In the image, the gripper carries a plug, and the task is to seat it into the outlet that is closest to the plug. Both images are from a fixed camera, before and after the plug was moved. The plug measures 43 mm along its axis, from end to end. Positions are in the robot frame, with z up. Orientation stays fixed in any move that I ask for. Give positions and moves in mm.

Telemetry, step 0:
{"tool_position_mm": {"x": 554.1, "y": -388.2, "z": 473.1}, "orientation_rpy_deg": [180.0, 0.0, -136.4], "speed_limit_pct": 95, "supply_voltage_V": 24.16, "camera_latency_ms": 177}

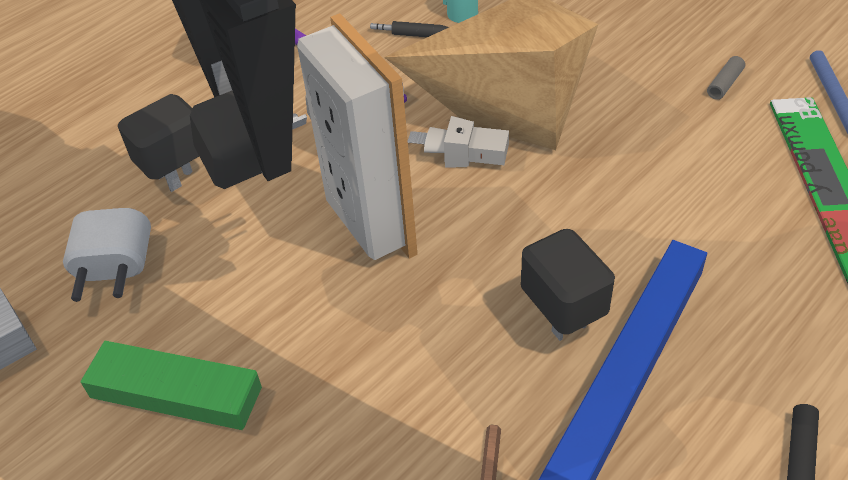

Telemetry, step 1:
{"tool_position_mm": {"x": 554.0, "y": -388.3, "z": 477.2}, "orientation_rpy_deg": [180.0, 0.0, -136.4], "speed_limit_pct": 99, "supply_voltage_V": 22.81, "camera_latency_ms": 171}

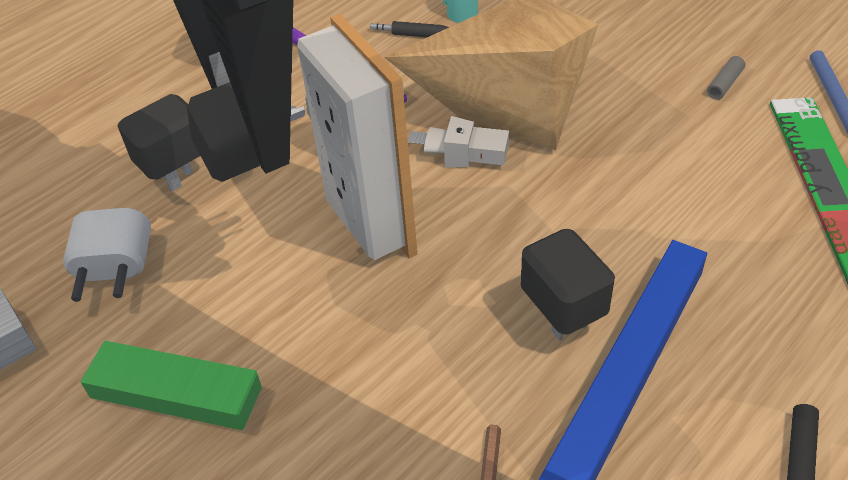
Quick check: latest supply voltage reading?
22.81 V
